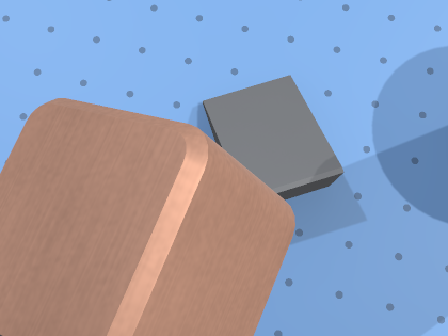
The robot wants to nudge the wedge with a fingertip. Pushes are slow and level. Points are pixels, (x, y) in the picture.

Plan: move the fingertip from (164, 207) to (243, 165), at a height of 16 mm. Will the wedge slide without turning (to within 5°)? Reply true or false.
true
